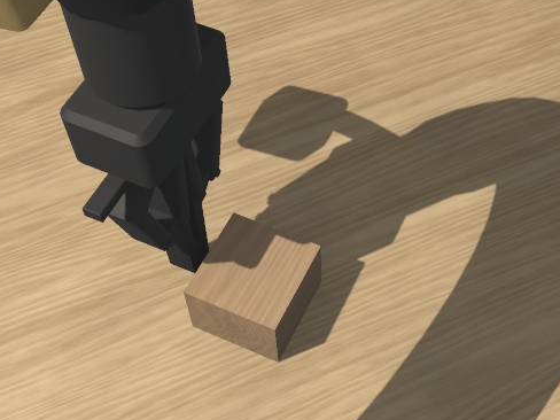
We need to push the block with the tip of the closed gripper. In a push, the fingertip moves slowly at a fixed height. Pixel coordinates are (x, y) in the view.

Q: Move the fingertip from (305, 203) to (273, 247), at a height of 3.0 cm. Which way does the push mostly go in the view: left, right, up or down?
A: down

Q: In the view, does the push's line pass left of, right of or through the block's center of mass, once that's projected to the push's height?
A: Through it

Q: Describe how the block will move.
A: It slides along with almost no turn.
